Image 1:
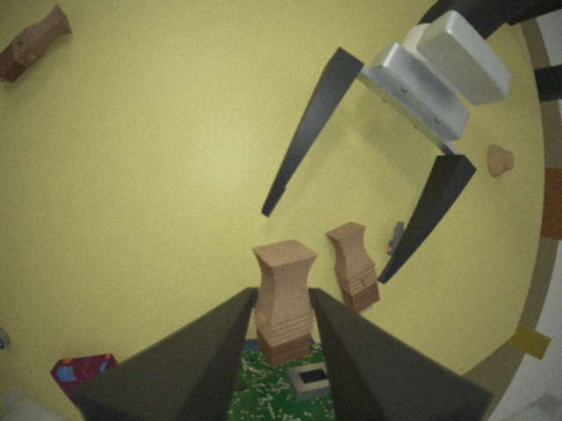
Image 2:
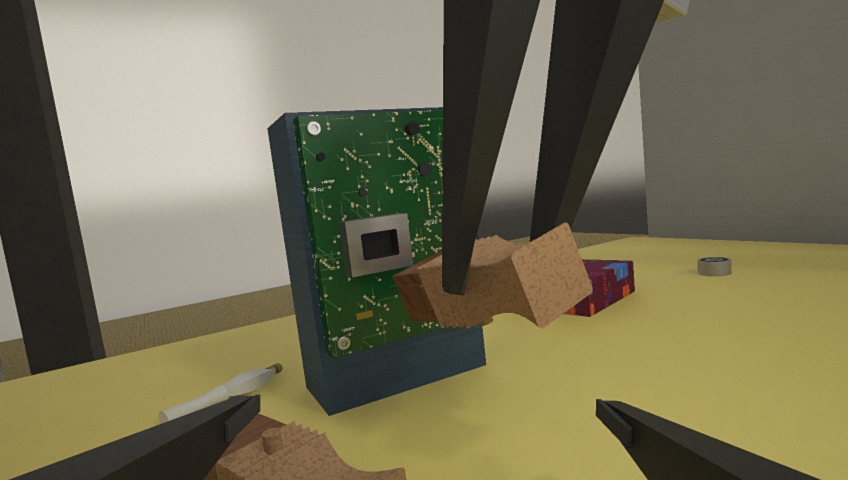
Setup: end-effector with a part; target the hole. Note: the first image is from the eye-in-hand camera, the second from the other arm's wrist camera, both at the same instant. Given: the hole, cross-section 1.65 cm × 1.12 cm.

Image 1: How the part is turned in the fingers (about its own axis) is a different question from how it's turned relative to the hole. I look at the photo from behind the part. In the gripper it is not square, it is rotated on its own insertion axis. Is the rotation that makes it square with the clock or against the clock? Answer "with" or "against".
with
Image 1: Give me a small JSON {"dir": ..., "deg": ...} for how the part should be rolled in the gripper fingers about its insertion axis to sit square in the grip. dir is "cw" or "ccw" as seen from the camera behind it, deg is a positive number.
{"dir": "cw", "deg": 29.5}
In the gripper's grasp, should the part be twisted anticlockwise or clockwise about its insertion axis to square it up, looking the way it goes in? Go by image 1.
Clockwise
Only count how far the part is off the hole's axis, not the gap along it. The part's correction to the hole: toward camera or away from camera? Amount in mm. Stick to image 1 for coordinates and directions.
Toward camera, 13.4 mm.
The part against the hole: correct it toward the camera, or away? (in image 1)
toward the camera
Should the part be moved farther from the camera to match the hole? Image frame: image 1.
No
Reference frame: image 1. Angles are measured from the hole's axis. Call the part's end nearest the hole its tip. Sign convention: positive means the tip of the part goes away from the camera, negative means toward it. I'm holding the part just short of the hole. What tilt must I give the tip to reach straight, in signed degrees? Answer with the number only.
-10.6
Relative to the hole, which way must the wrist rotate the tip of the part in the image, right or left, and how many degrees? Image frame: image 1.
Left, 1.6 degrees
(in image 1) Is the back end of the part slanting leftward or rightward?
It slants leftward.
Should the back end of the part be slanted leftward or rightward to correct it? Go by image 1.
It should be slanted rightward.
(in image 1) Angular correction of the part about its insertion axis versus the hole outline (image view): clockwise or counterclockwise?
clockwise
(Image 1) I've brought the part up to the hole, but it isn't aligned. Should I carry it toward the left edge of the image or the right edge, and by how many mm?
The right edge, 20.8 mm
